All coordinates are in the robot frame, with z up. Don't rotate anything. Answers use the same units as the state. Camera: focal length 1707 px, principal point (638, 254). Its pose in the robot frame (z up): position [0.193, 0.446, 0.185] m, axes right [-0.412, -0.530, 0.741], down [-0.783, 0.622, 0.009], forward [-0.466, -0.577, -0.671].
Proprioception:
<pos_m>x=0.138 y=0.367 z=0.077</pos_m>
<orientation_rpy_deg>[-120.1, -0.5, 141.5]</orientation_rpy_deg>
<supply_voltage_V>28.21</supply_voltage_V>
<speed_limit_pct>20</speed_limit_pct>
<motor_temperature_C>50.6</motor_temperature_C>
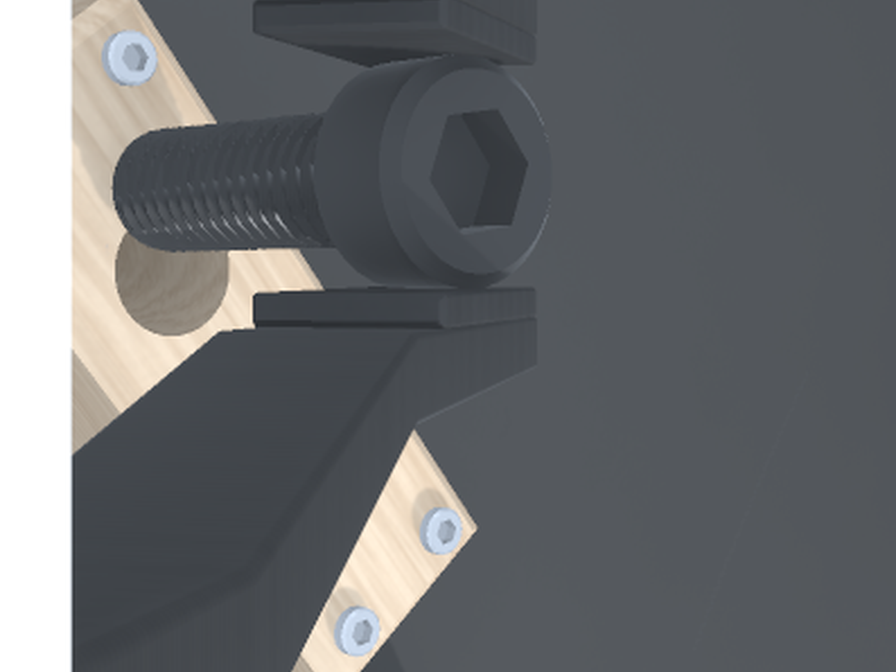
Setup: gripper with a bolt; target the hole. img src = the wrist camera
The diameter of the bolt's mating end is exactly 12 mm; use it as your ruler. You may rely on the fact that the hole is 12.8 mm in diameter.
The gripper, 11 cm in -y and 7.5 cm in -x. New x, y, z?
x=0.063 y=0.257 z=0.077
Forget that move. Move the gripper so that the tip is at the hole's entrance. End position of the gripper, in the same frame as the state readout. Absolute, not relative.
x=0.131 y=0.370 z=0.076
